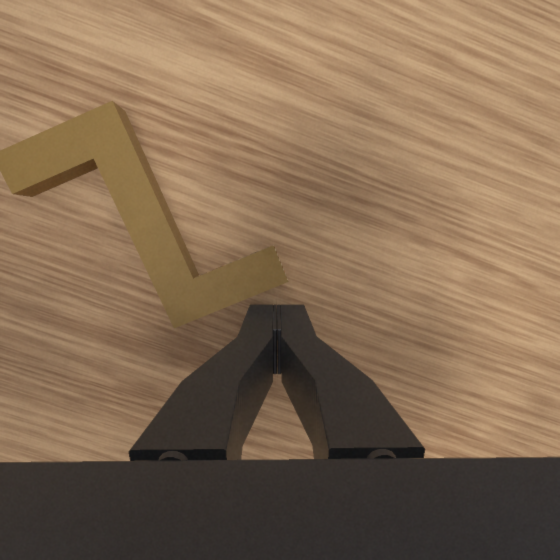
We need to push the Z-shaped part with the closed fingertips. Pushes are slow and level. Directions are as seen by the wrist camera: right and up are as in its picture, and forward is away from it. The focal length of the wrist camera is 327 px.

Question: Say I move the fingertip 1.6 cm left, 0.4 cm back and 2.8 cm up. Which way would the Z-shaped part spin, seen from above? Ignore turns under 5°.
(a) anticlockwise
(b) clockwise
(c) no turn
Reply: a

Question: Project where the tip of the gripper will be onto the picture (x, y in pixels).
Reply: (237, 256)

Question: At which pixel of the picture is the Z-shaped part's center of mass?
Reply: (149, 220)

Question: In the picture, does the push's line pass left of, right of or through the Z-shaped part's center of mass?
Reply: Right of it

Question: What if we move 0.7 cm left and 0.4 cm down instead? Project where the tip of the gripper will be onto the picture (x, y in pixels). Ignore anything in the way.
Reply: (260, 335)
